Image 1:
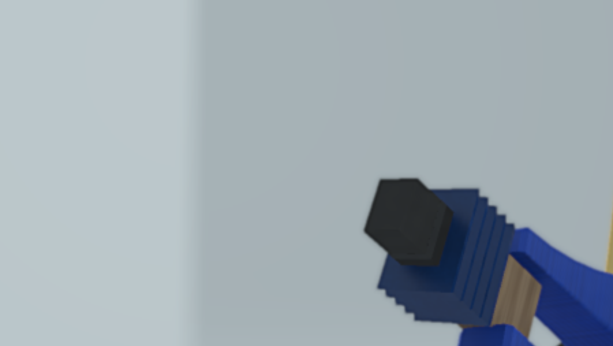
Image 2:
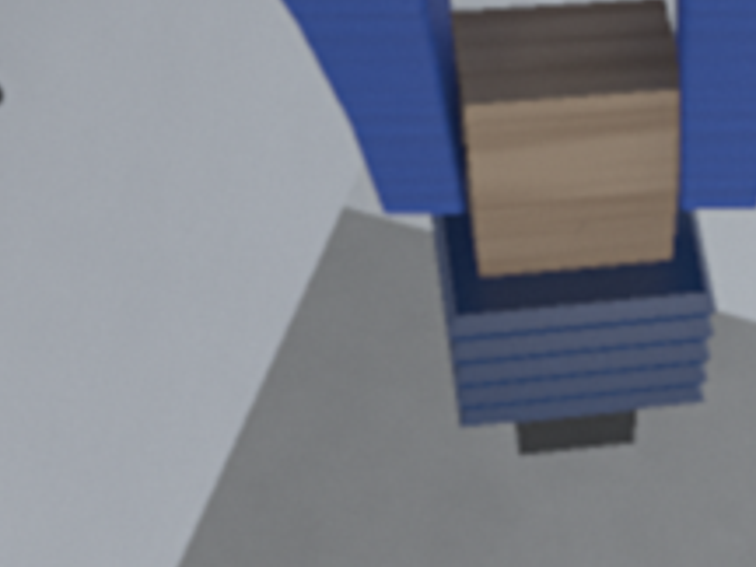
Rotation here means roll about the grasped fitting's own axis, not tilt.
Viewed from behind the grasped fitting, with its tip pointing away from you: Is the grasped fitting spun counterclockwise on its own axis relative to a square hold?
Yes
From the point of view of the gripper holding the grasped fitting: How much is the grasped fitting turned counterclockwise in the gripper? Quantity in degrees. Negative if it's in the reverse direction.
8
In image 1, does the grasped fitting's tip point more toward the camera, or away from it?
Toward
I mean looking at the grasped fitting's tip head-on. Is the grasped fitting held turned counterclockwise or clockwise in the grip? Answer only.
Clockwise
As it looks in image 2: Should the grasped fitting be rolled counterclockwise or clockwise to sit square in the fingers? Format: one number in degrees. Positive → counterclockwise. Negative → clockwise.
-8
